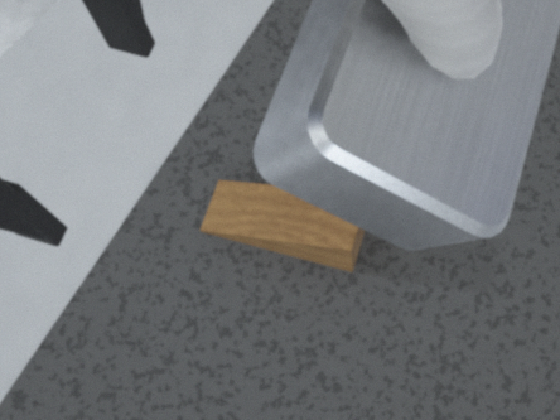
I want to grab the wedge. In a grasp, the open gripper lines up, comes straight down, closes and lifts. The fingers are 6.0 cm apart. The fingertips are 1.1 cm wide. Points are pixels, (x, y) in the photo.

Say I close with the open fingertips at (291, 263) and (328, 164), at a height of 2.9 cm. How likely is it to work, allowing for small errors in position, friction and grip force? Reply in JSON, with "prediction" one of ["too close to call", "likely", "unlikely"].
{"prediction": "likely"}
